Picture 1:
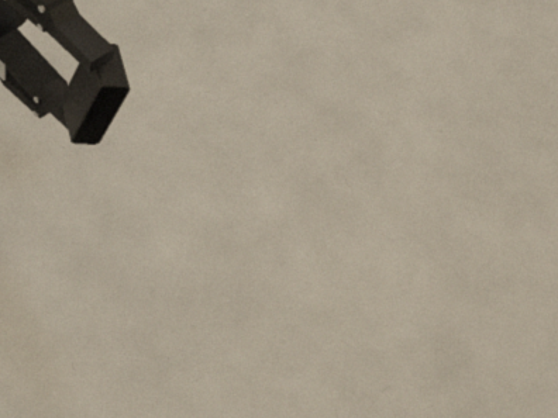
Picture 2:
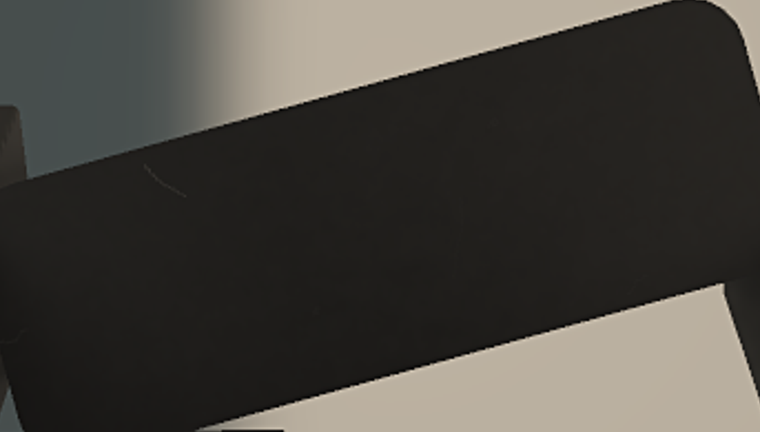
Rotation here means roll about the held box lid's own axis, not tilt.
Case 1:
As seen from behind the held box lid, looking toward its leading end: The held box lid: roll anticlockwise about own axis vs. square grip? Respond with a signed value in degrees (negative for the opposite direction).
16
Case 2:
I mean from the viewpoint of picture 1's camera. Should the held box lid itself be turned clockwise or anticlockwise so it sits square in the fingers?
anticlockwise
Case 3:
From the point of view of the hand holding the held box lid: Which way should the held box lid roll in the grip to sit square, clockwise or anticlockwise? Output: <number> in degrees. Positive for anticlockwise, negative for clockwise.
-16
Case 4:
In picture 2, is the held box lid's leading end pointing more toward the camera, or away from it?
away
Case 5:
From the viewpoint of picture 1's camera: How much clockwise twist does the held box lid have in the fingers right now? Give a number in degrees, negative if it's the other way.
16
